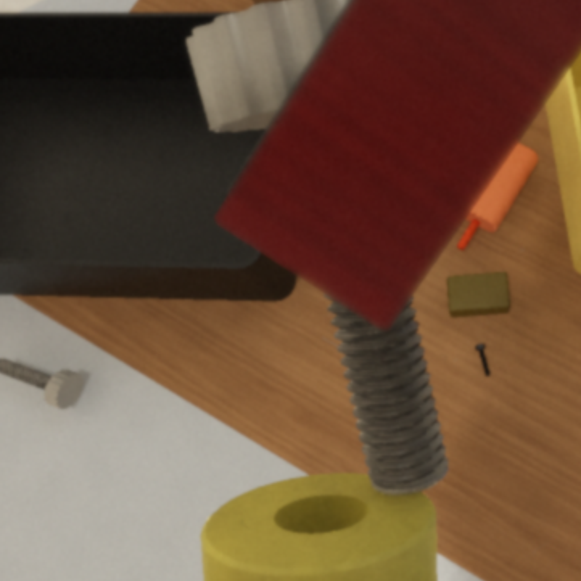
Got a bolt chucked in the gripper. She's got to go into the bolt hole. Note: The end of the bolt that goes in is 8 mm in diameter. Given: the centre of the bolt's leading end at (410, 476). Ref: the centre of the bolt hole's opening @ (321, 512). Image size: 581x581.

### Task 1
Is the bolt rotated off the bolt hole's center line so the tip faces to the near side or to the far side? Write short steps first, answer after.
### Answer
If it were straight, the bolt would be seen about 69° from end-on
It's seen about 64° from end-on
Its back end leans 69 - 64 = 5° to the near side, so its tip points to the far side
Answer: Far side
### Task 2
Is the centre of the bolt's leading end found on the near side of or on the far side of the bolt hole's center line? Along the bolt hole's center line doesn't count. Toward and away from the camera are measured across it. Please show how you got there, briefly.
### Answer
Tip at (410, 476), bolt hole at (321, 512)
Gap along the axis ≈ 1.2 mm
Pushed straight in, it lands at (410, 487)
Its miss has a component of 19.2 px to the far side
Scale that way ≈ 4.22 px/mm
Offset = 19.2 / 4.22 = 4.5 mm
Answer: Far side
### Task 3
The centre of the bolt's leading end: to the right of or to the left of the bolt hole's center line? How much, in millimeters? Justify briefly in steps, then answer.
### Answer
Tip at (410, 476), bolt hole at (321, 512)
Gap along the axis ≈ 1.2 mm
Pushed straight in, it lands at (410, 487)
Its miss has a component of 89.6 px right
Scale that way ≈ 10.76 px/mm
Offset = 89.6 / 10.76 = 8.3 mm
Answer: Right, 8.3 mm
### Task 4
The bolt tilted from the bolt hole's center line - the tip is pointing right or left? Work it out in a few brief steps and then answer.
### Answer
Tip at (410, 476)
30 mm back along its center line: (339, 166)
If it were straight, that would be at (402, 161)
The difference has a component of 63.5 px left
At about 11.32 px/mm, that's 63.5 / 11.32 = 5.6 mm
Its back end leans asin(5.6 / 30) = 11° that way, so its tip points right
Answer: Right
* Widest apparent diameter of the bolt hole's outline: 95 px
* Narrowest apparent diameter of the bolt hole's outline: 38 px
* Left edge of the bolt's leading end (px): (371, 485)
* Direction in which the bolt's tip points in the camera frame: [0.19, 0.95, 0.25]
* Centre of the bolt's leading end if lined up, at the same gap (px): (321, 500)
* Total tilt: 12°
